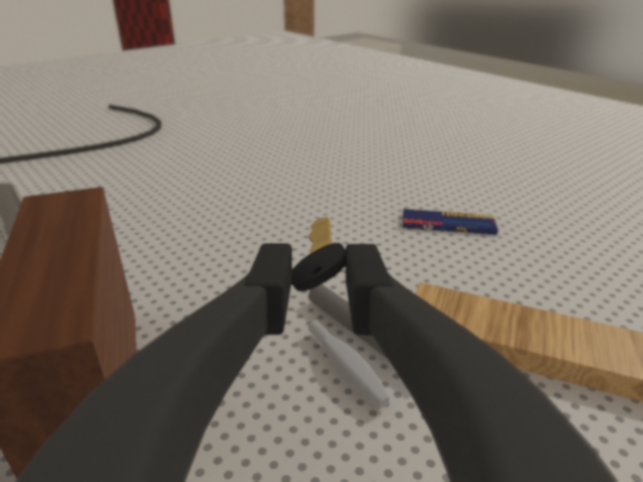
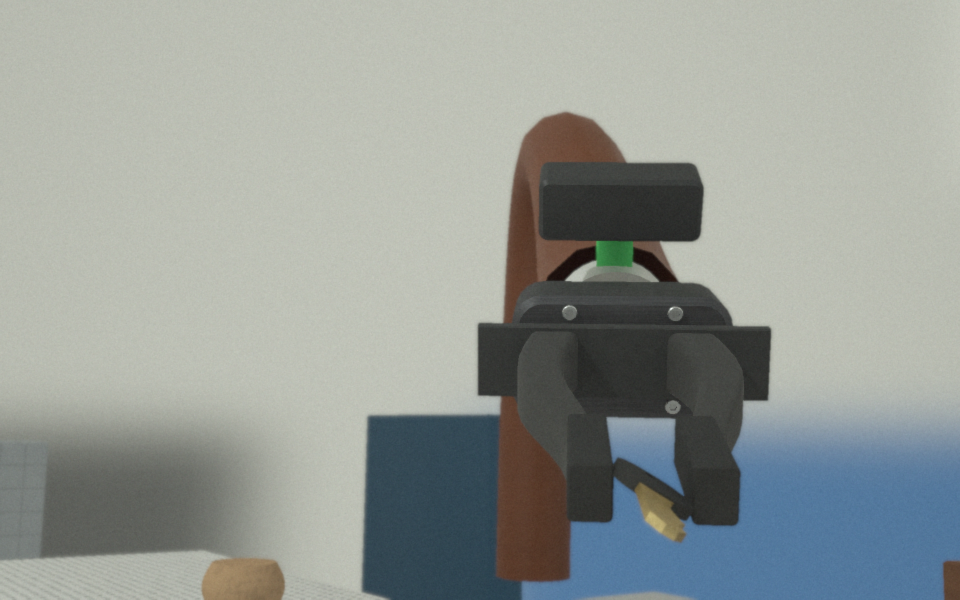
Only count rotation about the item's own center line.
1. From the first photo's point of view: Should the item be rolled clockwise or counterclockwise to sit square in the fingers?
clockwise
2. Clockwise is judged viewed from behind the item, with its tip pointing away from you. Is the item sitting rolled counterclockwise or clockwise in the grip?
counterclockwise
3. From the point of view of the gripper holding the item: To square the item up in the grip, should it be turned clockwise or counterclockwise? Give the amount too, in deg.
clockwise, 31 deg
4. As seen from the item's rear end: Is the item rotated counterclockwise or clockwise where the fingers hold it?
counterclockwise
